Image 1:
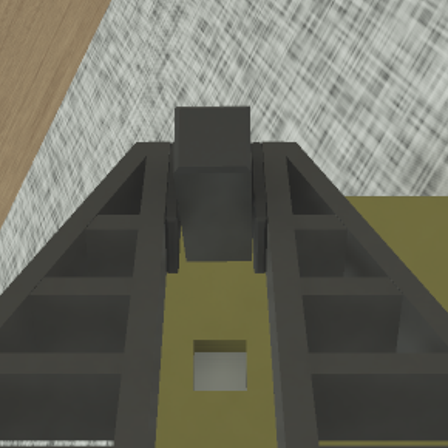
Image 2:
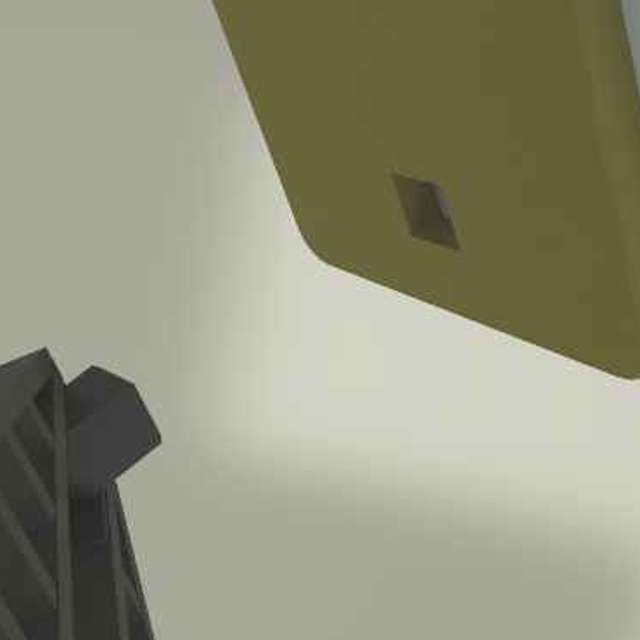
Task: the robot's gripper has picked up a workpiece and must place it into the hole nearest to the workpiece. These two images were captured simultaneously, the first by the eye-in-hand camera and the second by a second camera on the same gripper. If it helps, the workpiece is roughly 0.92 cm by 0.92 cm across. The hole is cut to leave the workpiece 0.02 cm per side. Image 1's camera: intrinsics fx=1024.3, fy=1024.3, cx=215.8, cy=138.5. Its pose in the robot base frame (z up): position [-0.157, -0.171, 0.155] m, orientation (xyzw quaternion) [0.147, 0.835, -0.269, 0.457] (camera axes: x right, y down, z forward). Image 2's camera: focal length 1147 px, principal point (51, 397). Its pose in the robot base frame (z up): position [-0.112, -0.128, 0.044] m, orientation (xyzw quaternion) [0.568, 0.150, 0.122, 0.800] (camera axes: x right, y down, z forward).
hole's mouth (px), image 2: (425, 211)
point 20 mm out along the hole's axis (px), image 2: (299, 294)
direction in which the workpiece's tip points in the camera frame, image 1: [0.03, 0.49, 0.87]
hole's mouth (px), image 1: (220, 364)
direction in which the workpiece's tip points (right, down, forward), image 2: [0.77, -0.59, 0.24]
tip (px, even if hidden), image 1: (218, 233)

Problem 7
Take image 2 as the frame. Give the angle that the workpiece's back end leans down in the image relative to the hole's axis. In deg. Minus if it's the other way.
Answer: 4

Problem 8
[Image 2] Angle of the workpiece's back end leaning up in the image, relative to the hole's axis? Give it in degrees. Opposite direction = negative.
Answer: -4
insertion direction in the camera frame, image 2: [0.83, -0.54, 0.15]
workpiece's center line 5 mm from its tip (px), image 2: (98, 425)
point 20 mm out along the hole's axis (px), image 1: (219, 315)

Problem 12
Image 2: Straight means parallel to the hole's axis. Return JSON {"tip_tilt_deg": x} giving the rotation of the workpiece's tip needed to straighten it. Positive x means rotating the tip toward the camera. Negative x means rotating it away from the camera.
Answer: {"tip_tilt_deg": 5}
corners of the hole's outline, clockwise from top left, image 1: (193, 340), (246, 339), (247, 390), (192, 390)
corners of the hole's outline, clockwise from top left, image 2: (390, 172), (440, 185), (460, 251), (411, 236)
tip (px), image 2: (130, 400)
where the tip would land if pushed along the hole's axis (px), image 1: (221, 361)
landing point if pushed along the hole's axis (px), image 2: (421, 209)

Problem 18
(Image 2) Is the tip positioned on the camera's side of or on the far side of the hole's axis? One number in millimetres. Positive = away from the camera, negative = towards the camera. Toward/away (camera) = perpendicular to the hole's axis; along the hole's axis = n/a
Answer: 0.5

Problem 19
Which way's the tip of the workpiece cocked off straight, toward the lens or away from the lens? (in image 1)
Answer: Away

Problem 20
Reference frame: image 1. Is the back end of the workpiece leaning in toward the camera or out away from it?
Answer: toward
